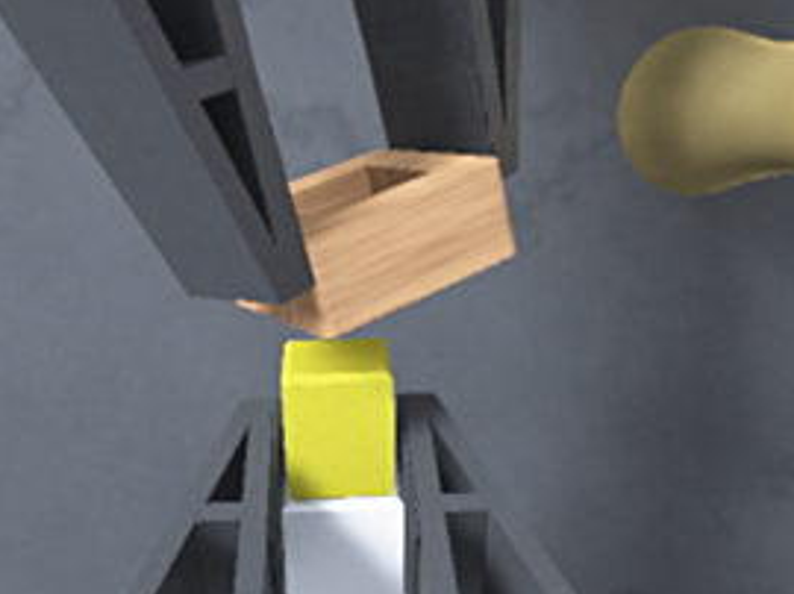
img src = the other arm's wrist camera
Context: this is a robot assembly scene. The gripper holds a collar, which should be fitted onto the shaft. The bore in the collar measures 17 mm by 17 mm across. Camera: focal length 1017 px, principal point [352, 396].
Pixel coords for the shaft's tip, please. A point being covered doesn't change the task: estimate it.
[336, 356]
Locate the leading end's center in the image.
[367, 278]
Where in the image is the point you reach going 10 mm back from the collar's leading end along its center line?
[349, 208]
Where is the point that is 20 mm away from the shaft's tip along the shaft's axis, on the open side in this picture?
[331, 217]
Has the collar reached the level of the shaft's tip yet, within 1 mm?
no
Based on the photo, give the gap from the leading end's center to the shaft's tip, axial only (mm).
11.8
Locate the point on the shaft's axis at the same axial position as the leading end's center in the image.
[333, 276]
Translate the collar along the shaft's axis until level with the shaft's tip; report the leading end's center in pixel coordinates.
[369, 359]
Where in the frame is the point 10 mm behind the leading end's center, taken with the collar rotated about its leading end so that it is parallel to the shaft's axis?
[366, 205]
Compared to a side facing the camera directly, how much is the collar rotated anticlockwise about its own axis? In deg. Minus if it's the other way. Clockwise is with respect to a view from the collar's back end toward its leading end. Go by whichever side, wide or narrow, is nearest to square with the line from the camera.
27.3
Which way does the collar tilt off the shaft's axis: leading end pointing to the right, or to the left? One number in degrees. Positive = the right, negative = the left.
12.6
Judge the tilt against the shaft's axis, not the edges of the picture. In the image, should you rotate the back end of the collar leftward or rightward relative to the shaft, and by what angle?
Rightward, 12.6°
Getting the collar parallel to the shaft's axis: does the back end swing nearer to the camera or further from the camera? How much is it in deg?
0.6 degrees further
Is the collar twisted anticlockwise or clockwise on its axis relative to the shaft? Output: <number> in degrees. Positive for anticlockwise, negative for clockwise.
29.3
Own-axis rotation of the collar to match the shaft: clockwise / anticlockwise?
clockwise
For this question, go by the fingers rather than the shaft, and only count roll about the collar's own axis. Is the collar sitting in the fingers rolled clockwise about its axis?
yes
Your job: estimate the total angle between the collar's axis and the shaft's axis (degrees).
12.7
